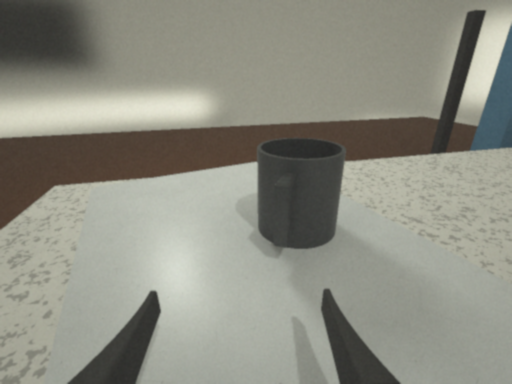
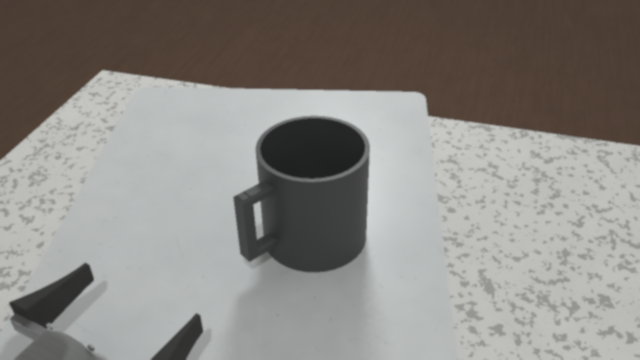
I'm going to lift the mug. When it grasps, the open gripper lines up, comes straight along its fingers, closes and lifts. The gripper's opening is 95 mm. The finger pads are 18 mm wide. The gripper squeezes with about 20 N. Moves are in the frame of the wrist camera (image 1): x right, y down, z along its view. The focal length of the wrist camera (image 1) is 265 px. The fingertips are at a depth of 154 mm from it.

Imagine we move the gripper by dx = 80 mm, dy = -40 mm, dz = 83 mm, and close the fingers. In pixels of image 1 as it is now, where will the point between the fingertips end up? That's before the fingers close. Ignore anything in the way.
(335, 217)

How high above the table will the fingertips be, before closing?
41 mm

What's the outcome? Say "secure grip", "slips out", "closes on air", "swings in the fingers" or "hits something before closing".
hits something before closing

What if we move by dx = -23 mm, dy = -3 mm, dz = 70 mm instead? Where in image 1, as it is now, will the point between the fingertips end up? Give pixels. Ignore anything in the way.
(218, 263)

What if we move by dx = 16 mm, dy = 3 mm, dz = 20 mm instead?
(266, 292)

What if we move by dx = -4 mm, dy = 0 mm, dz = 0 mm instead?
(232, 300)

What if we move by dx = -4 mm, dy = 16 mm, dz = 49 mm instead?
(239, 294)

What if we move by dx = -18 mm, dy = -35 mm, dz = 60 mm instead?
(222, 226)

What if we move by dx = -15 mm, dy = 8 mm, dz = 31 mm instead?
(221, 293)

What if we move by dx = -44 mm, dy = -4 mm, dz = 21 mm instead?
(175, 281)

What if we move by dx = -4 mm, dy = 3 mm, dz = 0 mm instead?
(234, 304)
